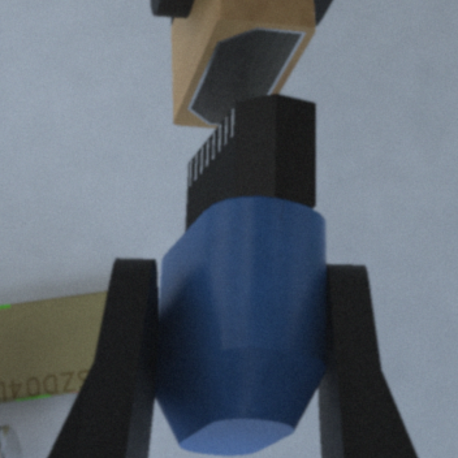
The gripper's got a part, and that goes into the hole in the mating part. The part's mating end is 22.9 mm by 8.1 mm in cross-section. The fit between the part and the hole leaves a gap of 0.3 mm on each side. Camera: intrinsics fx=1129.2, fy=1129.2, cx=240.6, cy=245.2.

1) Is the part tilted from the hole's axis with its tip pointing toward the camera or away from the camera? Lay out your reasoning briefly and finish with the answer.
If it were straight, the part would be seen about 64° from end-on
It's seen about 61° from end-on
Its back end leans 64 - 61 = 3° toward the camera, so its tip points away from the camera
Answer: away
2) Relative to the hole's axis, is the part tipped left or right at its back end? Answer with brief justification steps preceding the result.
Tip at (243, 139)
30 mm back along its center line: (236, 384)
If it were straight, that would be at (255, 387)
The difference has a component of 18.2 px left
At about 9.22 px/mm, that's 18.2 / 9.22 = 2.0 mm
Its back end leans asin(2.0 / 30) = 4° that way, so its tip points right
Answer: left
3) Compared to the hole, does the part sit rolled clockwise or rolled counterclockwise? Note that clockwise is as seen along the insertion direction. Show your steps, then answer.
Across its tip, its midline runs from (211, 132) to (274, 146)
Matched to the hole, that would run from (210, 134) to (276, 144)
So it's rolled about 8° clockwise
Answer: clockwise
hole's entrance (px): (239, 80)
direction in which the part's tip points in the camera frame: [0.03, -0.92, 0.40]
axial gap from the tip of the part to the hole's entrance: 7.8 mm
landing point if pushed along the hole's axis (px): (240, 80)
